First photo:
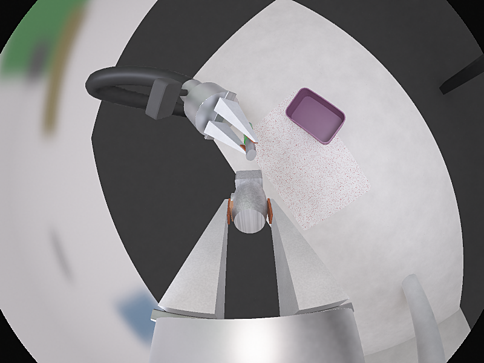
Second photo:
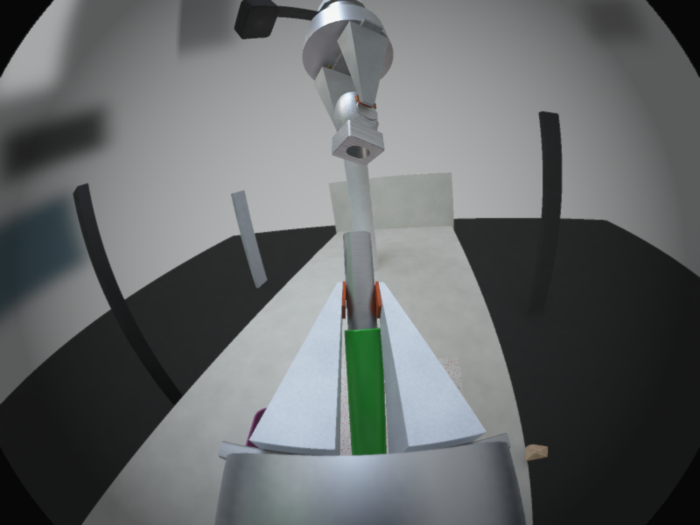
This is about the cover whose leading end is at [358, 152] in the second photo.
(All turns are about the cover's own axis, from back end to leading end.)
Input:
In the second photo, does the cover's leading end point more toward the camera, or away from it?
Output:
Toward

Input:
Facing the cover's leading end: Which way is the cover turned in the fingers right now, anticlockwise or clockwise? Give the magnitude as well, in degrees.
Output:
Clockwise, 4 degrees
